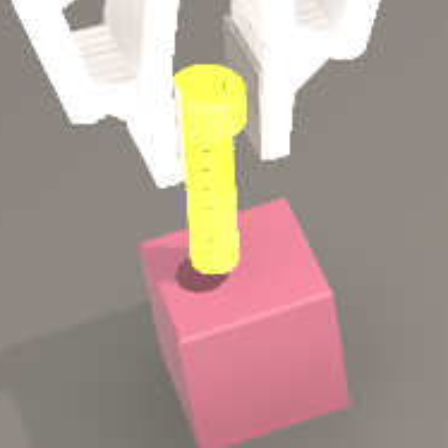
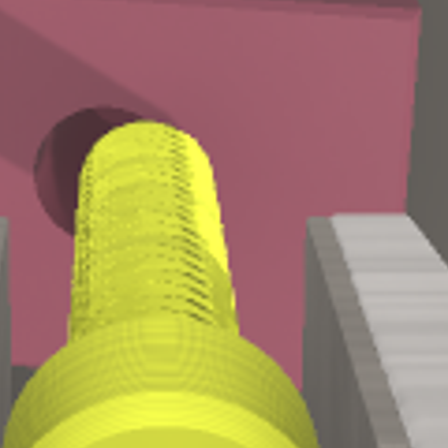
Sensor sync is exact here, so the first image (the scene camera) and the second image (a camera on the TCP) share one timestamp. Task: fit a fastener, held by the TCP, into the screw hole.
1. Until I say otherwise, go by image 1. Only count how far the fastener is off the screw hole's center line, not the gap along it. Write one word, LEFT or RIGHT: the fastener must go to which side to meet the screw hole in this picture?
LEFT
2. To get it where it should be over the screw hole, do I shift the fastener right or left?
left
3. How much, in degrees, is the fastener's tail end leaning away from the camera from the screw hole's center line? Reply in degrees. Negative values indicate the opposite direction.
1
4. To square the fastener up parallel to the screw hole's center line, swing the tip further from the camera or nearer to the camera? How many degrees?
Further, 1 degree
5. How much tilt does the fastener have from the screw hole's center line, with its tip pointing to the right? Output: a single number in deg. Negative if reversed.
-6
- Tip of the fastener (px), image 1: [214, 259]
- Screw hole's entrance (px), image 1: [202, 272]
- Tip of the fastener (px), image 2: [145, 182]
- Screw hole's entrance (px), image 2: [106, 177]
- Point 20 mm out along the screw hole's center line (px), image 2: [76, 276]
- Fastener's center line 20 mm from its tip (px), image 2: [150, 284]
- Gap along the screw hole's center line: 2.3 mm
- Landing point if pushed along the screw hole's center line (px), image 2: [148, 172]
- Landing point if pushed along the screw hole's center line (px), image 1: [216, 266]
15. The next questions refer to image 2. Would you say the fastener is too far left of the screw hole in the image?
No
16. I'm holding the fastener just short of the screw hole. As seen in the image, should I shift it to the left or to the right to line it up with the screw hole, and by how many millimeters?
To the left, 3.5 mm
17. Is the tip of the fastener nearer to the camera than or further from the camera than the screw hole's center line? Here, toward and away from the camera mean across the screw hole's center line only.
Nearer
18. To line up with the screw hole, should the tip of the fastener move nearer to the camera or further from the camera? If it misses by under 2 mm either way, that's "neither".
neither
